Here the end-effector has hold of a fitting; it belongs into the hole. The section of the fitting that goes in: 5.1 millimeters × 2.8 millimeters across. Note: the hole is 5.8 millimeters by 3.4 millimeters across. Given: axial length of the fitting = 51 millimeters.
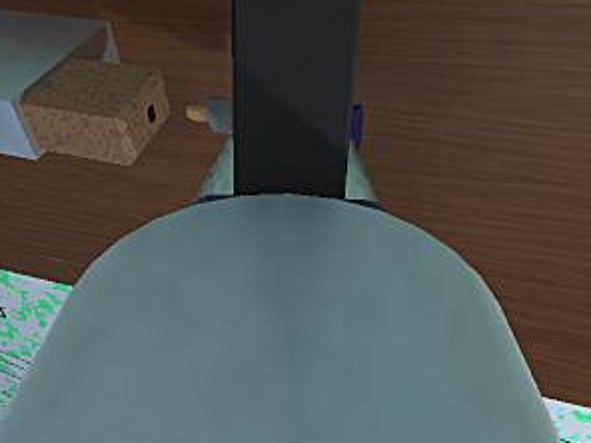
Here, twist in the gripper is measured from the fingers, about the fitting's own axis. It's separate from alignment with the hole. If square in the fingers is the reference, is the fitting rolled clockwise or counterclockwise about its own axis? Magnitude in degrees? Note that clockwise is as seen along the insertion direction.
Unclear from this view: somewhere between 3 degrees clockwise and 48 degrees counterclockwise. I'd look again from closer, or from another side.

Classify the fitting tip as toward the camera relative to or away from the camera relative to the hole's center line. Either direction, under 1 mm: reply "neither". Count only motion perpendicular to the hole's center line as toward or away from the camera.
Away

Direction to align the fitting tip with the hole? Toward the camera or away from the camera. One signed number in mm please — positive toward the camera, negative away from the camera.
+6.6

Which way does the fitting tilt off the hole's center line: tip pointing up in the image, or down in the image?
Down

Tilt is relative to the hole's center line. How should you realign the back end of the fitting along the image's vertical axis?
Tilt it down

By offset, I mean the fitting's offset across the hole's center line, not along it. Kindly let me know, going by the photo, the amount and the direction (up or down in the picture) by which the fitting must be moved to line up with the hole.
Down, 2.2 mm

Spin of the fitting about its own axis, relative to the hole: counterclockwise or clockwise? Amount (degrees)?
Can't tell exactly from this view: somewhere between 27 degrees clockwise and 24 degrees counterclockwise. A closer look or another angle would help.

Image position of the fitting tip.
(187, 111)

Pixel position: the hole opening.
(151, 113)

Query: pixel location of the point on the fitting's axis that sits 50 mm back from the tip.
(356, 128)

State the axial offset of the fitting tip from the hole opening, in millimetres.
7.6 mm

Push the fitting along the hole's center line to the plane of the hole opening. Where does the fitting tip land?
(164, 108)
